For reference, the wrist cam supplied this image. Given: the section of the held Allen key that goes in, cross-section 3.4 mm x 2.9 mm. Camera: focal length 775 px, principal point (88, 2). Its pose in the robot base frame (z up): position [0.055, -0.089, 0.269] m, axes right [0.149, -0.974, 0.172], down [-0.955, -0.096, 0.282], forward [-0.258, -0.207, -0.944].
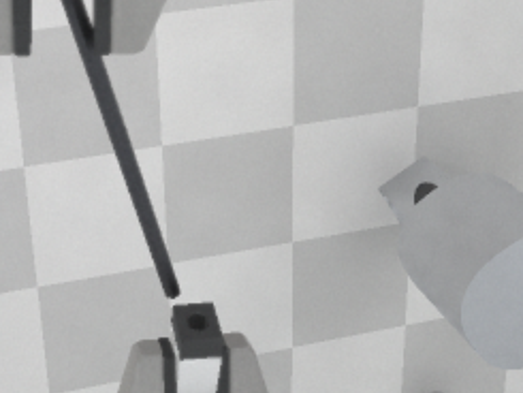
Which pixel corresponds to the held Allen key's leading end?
(172, 292)

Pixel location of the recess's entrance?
(198, 321)

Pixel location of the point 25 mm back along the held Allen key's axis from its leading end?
(142, 204)

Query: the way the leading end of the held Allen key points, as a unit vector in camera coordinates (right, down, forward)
[0.27, 0.81, 0.53]

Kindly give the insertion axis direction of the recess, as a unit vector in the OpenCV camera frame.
[-0.02, 0.86, 0.50]

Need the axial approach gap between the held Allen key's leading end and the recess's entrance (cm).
0.0

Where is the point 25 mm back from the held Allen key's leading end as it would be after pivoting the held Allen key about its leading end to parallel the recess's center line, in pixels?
(183, 195)

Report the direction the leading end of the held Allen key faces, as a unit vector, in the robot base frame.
[-0.87, -0.45, -0.22]

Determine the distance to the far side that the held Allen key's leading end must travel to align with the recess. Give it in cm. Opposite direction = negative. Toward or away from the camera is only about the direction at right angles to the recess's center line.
-0.5

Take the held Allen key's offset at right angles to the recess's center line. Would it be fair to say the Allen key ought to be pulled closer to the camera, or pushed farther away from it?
pulled

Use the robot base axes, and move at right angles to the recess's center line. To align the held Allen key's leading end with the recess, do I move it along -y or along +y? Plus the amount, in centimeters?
0.3 cm -y

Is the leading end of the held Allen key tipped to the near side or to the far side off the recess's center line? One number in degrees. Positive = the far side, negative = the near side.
6.4

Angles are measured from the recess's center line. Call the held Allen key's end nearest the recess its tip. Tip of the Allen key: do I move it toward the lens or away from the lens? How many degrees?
Toward the lens, 6.4°

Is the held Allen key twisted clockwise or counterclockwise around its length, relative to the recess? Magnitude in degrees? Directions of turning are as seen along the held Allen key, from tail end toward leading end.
Hard to tell from this view: somewhere between 18.0 degrees clockwise and 15.0 degrees counterclockwise. A closer look or another angle would help.

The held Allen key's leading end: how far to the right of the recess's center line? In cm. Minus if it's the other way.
-0.5

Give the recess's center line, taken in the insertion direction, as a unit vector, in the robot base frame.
[-0.96, -0.17, -0.23]

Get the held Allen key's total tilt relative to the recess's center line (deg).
16.7
